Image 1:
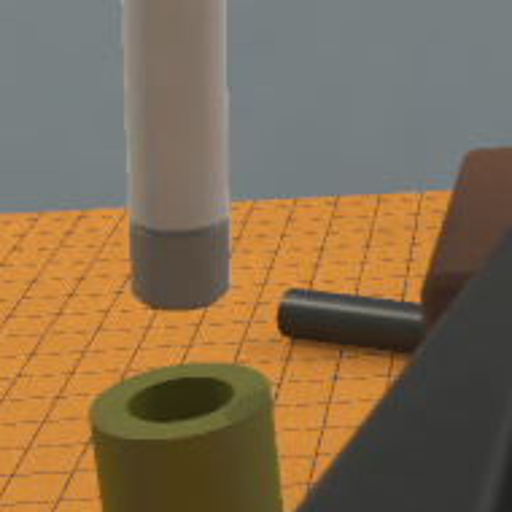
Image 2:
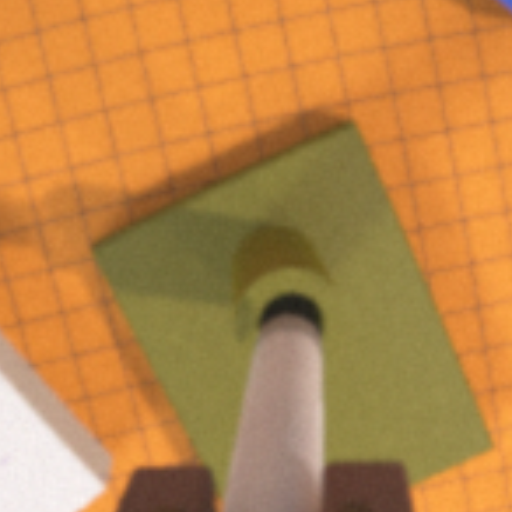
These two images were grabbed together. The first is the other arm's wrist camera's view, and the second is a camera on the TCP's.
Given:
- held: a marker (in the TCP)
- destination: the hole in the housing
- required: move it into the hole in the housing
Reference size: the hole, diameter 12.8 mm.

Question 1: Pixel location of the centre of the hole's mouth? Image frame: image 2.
(291, 324)
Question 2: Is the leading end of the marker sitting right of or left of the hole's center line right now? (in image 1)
Right
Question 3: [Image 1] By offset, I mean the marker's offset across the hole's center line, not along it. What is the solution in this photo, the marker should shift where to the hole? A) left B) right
A
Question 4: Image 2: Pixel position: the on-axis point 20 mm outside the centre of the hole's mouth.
(299, 353)
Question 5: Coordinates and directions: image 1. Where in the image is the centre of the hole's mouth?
(180, 399)
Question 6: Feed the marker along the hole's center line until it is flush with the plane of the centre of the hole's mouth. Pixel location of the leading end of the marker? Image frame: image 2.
(284, 327)
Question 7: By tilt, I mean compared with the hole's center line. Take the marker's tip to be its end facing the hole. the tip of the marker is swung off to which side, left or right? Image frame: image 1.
left
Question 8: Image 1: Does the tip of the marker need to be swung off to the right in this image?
Yes.
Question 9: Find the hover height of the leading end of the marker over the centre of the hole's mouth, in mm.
14 mm
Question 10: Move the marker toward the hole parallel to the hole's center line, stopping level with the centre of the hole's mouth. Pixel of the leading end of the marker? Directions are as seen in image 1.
(192, 397)
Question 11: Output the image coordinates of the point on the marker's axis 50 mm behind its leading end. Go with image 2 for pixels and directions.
(279, 446)
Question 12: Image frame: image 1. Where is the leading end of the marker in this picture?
(180, 295)
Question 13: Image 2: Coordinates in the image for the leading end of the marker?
(288, 346)
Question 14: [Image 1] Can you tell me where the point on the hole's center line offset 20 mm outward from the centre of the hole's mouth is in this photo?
(162, 247)
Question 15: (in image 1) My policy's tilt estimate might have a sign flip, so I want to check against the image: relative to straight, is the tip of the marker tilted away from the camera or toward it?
The tip is tilted away from the camera.
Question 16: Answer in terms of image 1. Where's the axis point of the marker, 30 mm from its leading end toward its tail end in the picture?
(175, 57)
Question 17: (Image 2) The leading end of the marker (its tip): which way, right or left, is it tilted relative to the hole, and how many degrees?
Right, 5°
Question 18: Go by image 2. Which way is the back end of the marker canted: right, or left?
It's canted left.
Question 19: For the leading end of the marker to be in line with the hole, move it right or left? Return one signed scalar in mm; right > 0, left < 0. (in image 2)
1
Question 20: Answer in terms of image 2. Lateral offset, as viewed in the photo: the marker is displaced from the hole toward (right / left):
Left
